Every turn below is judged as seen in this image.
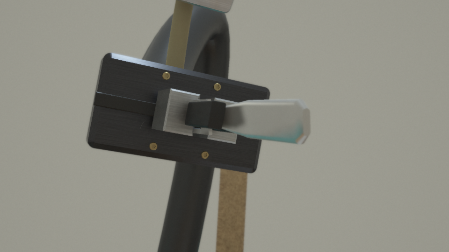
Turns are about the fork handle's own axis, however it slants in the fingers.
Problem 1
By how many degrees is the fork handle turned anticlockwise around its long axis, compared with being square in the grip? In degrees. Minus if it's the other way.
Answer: 13
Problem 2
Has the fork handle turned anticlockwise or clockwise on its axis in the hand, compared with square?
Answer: anticlockwise
